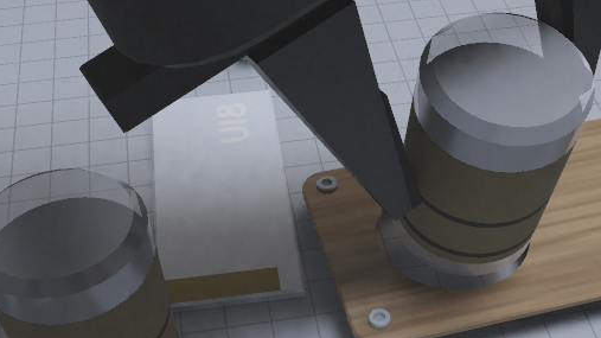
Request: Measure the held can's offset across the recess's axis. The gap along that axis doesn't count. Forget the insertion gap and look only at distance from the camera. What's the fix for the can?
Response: Move it away from the camera.

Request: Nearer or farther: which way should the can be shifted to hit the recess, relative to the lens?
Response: Farther

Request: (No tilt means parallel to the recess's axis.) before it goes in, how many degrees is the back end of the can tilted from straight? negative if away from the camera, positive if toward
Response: +9°

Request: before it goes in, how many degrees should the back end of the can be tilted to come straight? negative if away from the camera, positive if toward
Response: -9°

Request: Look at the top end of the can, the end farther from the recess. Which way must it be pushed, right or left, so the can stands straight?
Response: Left

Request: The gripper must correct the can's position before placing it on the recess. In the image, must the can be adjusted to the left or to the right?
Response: To the left

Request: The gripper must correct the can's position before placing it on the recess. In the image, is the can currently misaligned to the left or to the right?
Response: To the right

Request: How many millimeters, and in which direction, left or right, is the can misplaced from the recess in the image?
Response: 1 mm, right
